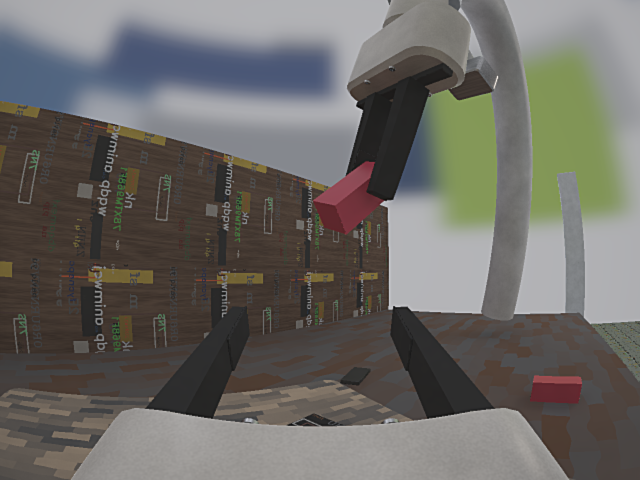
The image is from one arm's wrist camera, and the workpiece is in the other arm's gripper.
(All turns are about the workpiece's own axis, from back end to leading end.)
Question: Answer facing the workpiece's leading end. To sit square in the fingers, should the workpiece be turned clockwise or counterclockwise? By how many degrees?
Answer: counterclockwise, 14 deg
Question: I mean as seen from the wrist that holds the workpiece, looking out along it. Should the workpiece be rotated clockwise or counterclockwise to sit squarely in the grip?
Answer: clockwise
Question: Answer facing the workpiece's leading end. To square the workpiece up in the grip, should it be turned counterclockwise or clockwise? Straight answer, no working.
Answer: counterclockwise
